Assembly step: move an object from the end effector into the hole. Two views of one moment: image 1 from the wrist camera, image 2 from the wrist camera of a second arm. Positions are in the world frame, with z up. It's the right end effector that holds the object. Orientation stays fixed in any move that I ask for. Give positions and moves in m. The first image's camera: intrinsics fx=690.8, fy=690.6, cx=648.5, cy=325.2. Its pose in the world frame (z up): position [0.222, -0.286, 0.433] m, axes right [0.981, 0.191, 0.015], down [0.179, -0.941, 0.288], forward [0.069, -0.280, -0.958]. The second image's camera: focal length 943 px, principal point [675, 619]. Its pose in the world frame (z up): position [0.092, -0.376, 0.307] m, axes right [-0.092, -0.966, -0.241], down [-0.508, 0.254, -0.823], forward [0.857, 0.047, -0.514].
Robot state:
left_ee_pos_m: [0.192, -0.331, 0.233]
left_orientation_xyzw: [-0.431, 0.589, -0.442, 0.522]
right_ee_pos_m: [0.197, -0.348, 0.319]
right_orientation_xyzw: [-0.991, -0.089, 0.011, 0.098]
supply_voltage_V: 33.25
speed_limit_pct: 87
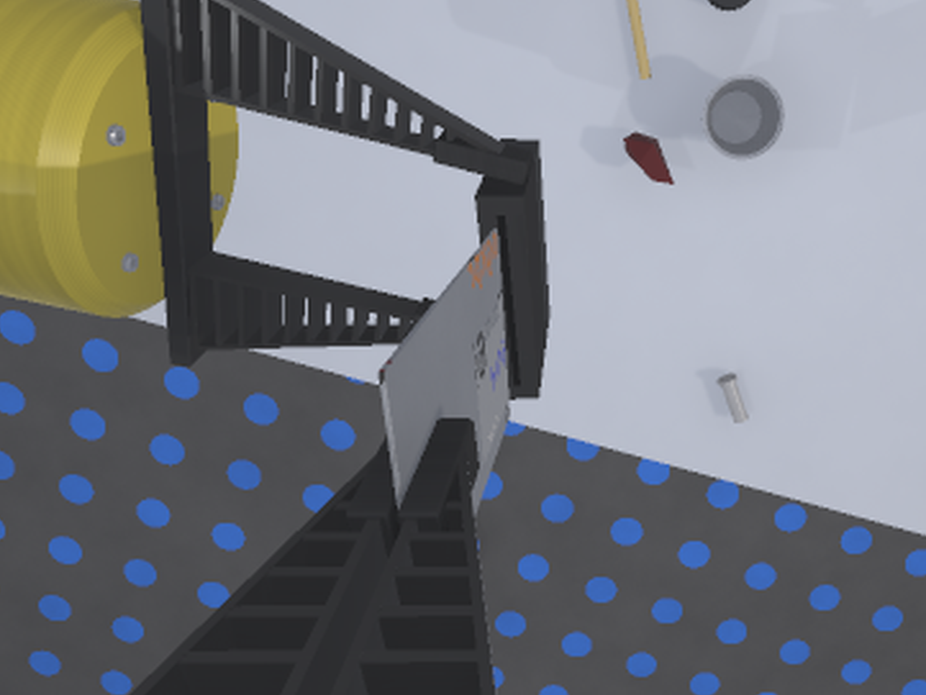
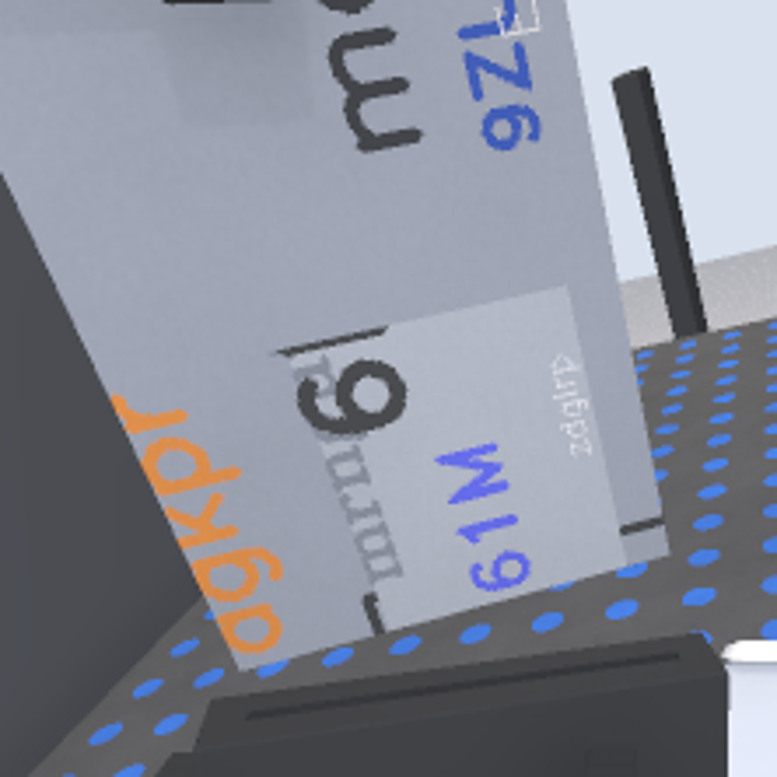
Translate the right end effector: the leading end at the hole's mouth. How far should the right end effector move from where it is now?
[0.000, 0.002, -0.011]
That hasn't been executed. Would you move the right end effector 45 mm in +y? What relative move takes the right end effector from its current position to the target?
[0.000, 0.045, 0.000]
